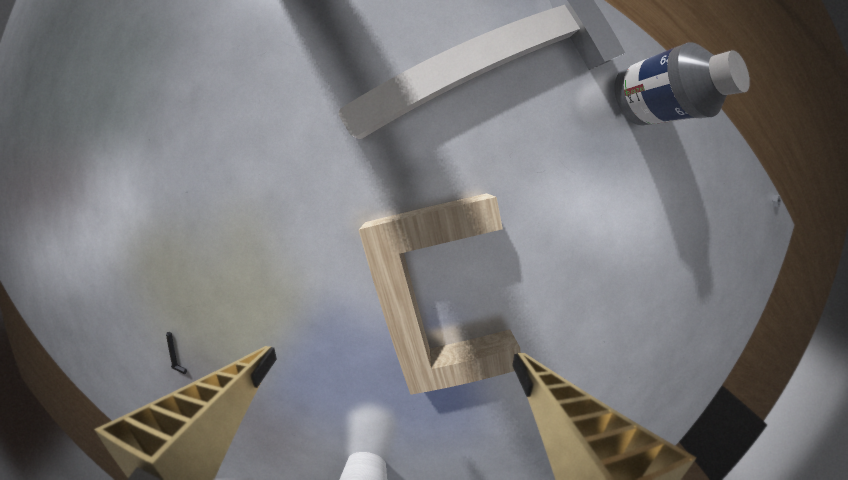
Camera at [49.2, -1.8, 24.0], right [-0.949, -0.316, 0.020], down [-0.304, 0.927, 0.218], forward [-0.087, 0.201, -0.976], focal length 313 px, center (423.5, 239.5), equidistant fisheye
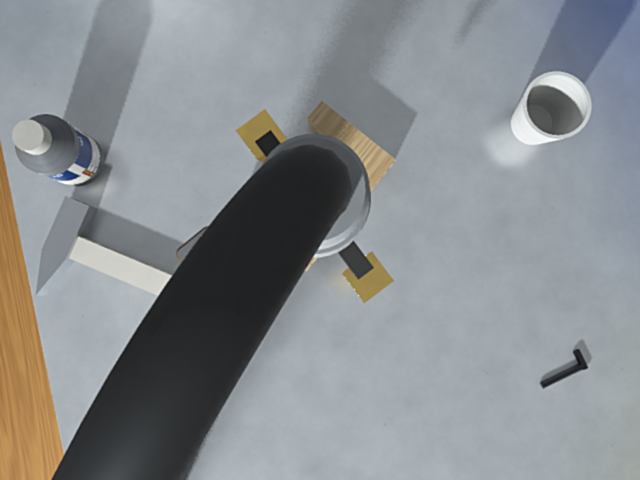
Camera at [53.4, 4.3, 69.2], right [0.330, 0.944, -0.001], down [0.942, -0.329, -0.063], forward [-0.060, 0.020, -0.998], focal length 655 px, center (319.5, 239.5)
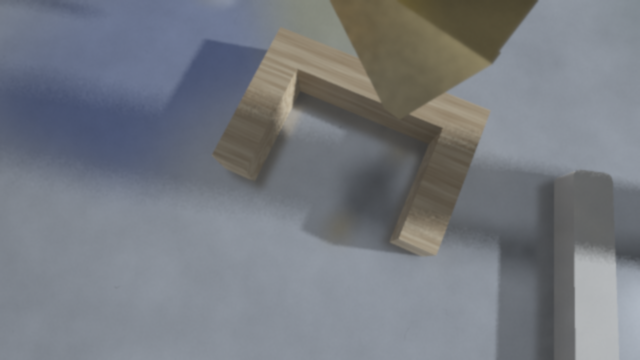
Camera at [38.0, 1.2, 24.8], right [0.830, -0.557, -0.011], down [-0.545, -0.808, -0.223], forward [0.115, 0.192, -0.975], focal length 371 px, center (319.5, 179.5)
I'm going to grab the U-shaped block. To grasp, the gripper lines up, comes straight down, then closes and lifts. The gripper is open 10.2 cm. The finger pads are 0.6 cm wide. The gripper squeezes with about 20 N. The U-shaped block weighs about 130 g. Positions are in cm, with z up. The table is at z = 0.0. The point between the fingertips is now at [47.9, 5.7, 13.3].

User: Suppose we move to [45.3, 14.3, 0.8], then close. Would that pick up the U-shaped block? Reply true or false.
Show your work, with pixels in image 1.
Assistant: Open fingertips: [346, 361] and [460, 364]
Their height above the table: 0.8 cm
Way in: a finger hits the U-shaped block at [465, 377].
Answer: false

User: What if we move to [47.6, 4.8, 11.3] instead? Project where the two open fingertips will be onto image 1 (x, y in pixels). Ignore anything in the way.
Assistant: [298, 318] and [514, 321]

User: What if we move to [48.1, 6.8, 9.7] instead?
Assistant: [294, 333] and [482, 339]
